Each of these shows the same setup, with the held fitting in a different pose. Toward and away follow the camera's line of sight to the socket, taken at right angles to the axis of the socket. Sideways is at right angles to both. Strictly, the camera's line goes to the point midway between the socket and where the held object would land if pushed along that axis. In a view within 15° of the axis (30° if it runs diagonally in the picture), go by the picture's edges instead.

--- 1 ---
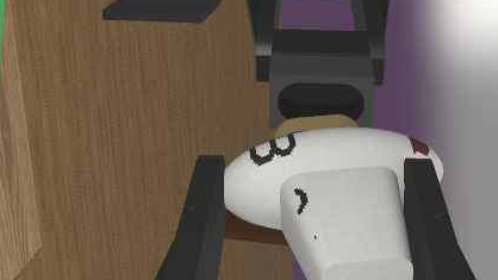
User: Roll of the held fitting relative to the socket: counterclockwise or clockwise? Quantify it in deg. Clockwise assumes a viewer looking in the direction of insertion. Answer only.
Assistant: counterclockwise, 2°
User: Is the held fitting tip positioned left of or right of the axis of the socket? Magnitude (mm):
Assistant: left, 1 mm
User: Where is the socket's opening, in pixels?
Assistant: (320, 103)
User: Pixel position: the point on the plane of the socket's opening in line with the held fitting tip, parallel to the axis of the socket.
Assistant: (315, 111)

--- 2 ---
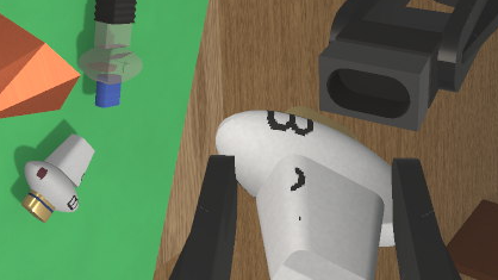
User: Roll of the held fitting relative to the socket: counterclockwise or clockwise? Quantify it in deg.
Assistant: clockwise, 31°
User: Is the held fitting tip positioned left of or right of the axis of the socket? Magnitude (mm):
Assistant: left, 3 mm
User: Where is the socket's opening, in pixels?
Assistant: (367, 93)
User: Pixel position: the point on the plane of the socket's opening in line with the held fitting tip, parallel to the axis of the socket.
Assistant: (340, 102)

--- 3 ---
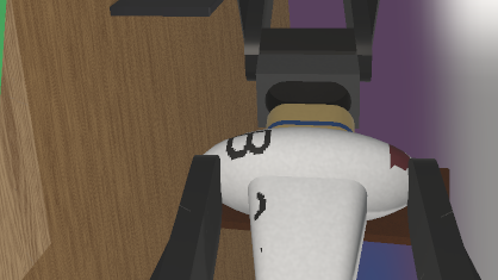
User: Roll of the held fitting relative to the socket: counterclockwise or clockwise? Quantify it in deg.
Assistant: 0°
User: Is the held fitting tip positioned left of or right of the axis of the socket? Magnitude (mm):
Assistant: 0 mm
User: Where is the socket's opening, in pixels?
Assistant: (307, 101)
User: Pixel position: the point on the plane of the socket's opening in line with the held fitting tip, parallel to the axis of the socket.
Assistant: (310, 94)

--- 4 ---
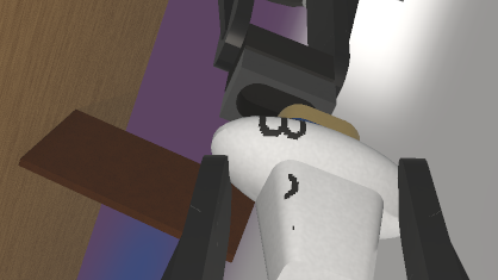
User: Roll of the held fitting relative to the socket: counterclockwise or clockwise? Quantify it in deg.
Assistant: clockwise, 1°
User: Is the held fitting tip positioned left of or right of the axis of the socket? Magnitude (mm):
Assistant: right, 9 mm
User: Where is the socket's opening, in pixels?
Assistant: (277, 110)
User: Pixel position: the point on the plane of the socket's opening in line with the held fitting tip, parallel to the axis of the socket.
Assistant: (317, 105)

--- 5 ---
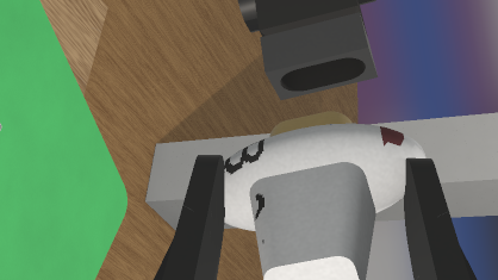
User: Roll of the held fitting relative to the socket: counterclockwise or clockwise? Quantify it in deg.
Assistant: 0°
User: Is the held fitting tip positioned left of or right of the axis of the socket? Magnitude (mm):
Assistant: left, 4 mm
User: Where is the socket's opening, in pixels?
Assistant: (322, 75)
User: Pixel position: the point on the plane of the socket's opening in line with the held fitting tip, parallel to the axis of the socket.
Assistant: (302, 80)

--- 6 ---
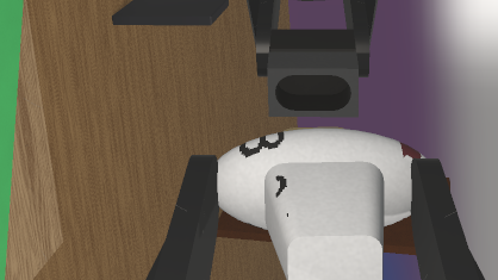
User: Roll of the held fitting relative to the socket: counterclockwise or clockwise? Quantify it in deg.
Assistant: 0°
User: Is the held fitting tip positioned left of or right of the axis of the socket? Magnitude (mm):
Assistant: 0 mm
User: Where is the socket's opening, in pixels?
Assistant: (313, 93)
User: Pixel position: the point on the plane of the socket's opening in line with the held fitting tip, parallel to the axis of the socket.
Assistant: (314, 75)

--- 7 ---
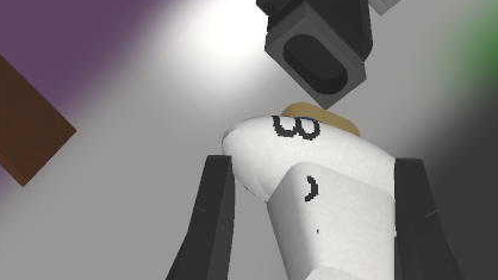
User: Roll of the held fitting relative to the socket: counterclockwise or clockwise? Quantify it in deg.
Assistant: counterclockwise, 19°
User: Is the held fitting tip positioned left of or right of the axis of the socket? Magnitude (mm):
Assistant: 0 mm
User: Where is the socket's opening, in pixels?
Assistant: (315, 64)
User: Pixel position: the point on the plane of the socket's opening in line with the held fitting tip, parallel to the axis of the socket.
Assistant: (317, 58)
